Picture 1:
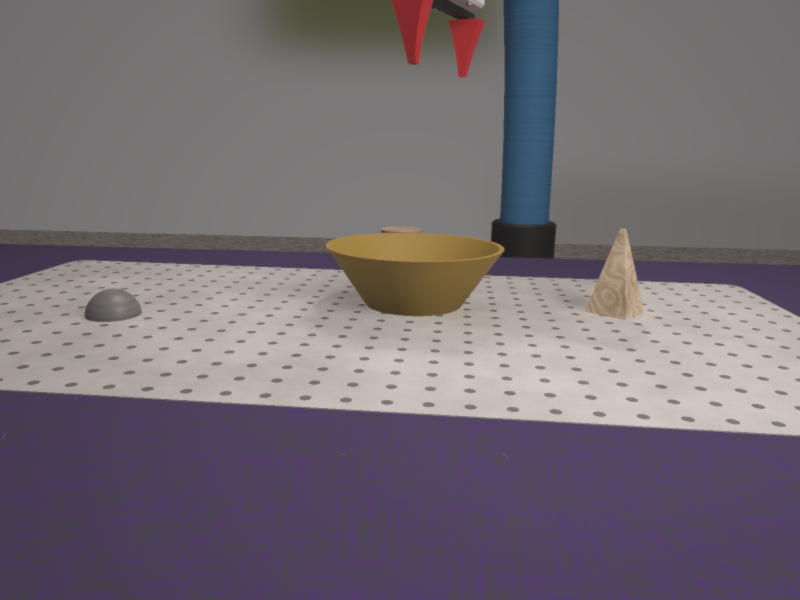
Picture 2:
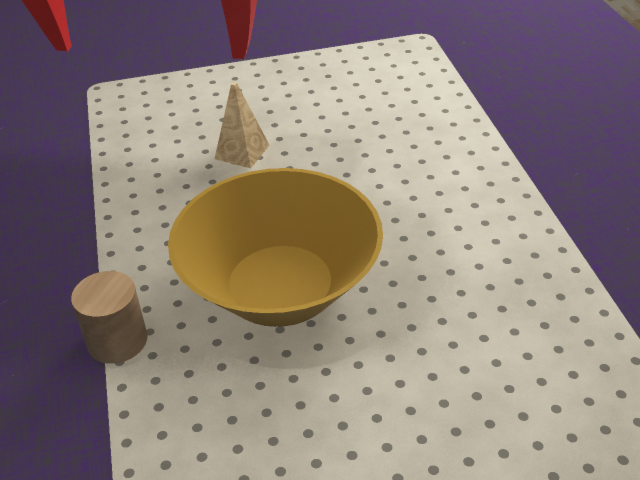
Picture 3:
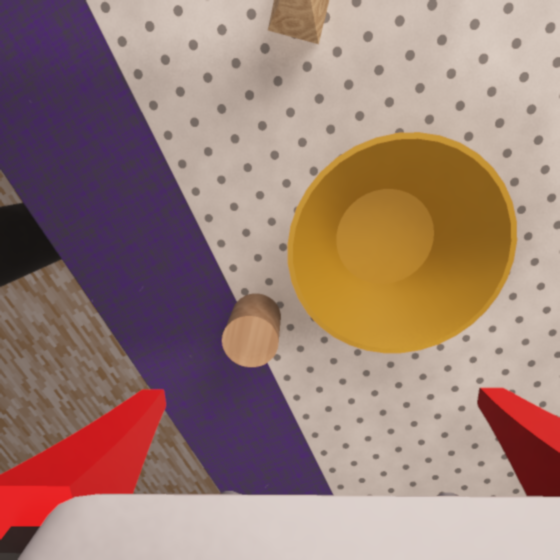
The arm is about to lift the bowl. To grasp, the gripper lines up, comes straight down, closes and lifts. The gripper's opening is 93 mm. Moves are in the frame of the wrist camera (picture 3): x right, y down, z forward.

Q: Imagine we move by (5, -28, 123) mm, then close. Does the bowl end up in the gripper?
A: No.

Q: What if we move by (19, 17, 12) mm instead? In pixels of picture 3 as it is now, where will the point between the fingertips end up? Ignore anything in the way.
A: (372, 437)

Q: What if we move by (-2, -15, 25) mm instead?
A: (307, 334)

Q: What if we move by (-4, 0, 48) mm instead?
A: (298, 362)

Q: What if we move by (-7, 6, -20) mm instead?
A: (298, 444)

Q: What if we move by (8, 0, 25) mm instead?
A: (334, 375)

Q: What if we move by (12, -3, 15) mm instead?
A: (350, 373)

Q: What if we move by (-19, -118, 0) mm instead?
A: (253, 2)
